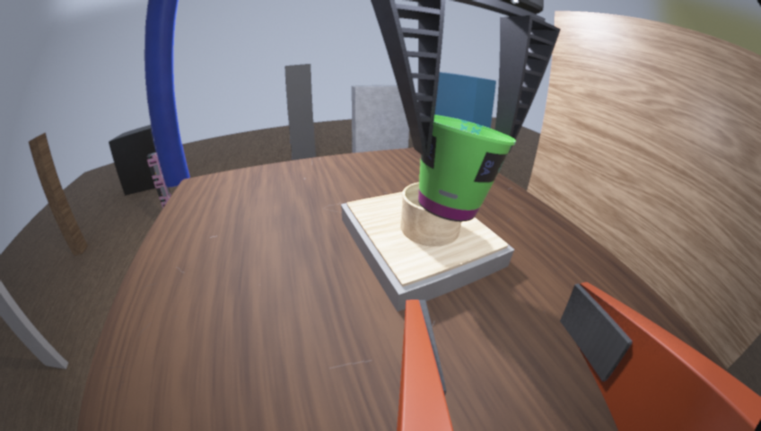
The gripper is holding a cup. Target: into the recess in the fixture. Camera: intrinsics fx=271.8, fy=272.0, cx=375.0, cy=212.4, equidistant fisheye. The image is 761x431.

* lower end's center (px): [447, 206]
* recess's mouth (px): [434, 195]
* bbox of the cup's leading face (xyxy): [418, 193, 475, 222]
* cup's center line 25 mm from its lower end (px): [456, 174]
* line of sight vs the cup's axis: 67°
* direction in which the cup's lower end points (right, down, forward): [-0.15, 0.87, 0.47]
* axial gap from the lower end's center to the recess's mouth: 3.8 mm
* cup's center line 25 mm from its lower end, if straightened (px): [451, 175]
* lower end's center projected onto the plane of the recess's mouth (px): [446, 211]
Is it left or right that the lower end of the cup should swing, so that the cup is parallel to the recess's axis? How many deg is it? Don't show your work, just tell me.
7° right
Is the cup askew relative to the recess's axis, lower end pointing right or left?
left
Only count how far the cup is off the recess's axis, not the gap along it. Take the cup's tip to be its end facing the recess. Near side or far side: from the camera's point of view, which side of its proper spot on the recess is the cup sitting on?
Near side
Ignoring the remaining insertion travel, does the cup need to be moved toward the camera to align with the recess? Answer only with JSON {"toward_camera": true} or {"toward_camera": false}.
{"toward_camera": false}
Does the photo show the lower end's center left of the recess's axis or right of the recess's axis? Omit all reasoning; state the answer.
right
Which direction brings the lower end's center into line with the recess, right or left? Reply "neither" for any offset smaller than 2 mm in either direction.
left
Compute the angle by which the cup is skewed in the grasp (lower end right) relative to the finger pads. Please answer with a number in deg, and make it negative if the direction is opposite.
-9
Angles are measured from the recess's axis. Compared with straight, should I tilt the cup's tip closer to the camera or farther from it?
Farther from the camera.
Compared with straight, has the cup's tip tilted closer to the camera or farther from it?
Closer to the camera.
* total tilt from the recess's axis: 9°
